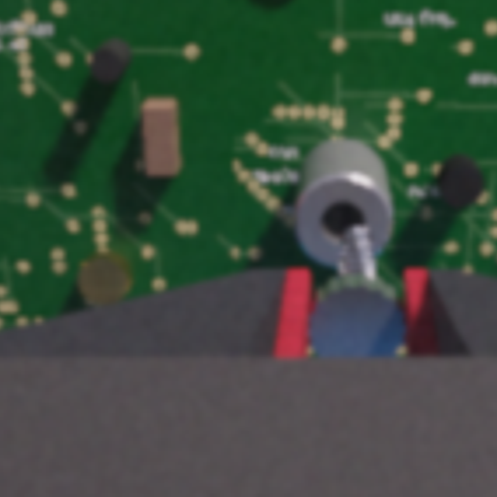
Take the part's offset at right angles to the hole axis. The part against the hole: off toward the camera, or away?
away
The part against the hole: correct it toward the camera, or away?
toward the camera
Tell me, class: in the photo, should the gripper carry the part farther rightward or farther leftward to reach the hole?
It should carry it farther leftward.
